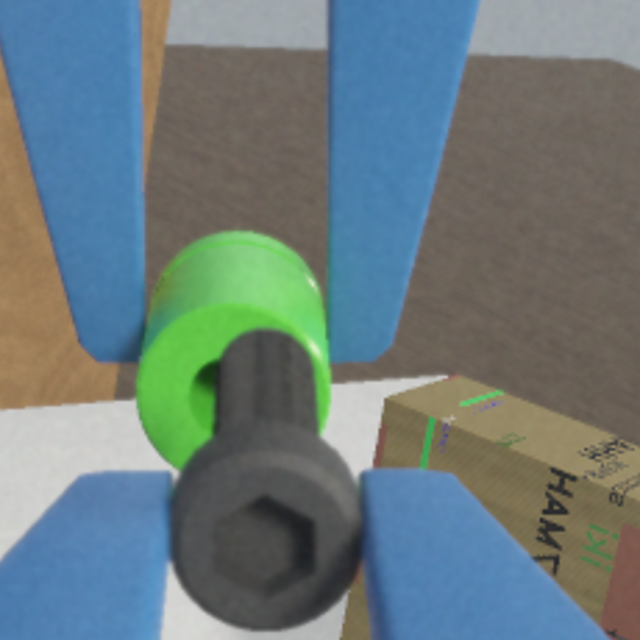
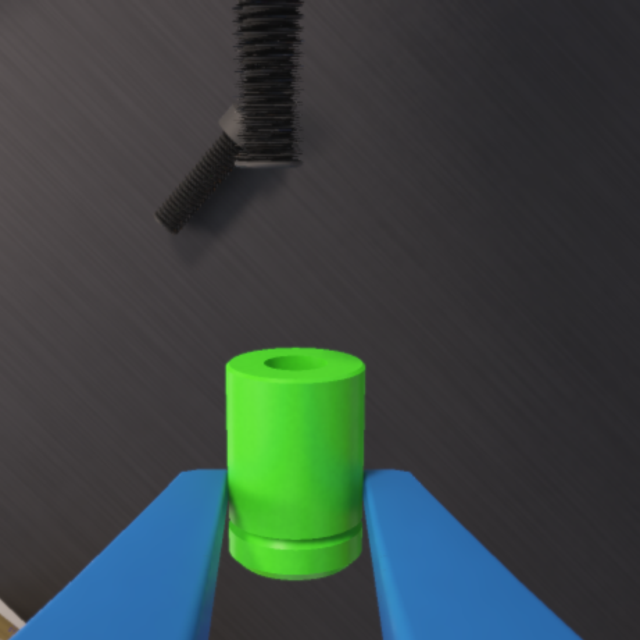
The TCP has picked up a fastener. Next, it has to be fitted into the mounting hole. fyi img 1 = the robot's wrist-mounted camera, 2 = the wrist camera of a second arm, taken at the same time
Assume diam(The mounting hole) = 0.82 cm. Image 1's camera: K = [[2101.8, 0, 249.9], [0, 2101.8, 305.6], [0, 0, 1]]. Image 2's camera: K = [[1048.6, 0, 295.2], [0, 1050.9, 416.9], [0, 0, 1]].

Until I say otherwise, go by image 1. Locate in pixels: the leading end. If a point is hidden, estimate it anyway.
(265,372)
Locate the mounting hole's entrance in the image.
(233,397)
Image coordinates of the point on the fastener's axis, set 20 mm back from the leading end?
(265,465)
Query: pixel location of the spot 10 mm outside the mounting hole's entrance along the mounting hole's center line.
(231,435)
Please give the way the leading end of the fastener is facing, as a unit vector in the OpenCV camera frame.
[0.01, -0.29, 0.96]
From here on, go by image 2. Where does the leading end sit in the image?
(269,166)
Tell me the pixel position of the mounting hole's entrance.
(295,362)
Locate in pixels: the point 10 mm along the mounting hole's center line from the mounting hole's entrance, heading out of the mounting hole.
(295,285)
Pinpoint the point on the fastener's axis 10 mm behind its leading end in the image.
(268,71)
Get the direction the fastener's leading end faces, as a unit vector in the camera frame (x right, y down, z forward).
[0.00, 0.96, 0.28]
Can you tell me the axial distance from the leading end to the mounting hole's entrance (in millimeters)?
25.1
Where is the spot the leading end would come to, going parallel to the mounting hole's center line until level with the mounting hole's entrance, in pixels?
(270,384)
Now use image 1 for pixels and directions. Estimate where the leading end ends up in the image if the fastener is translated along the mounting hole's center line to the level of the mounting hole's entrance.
(265,283)
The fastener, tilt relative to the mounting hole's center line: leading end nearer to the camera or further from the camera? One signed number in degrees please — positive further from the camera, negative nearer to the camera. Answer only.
0
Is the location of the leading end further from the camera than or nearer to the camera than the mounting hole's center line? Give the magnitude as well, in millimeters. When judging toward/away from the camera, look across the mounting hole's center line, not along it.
10.9 mm nearer
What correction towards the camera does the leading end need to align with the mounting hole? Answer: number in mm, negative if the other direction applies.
-10.9
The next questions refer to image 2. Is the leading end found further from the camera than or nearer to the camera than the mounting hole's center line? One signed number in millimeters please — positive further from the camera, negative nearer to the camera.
-10.8
